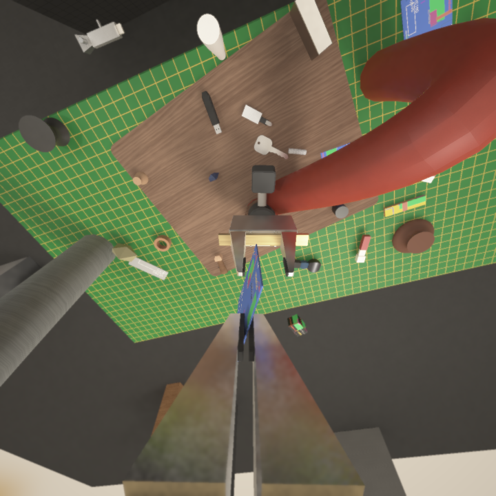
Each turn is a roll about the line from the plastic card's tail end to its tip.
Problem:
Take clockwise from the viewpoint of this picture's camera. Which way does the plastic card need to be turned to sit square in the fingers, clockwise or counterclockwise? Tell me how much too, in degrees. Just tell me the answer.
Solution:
15 deg counterclockwise

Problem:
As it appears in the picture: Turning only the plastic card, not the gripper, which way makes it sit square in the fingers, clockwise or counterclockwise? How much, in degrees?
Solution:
15 deg counterclockwise

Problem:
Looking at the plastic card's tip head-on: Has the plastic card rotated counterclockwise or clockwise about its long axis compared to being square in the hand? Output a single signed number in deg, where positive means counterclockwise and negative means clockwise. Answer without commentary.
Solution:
15

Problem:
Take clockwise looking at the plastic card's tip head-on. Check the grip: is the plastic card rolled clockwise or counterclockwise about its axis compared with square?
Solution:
counterclockwise
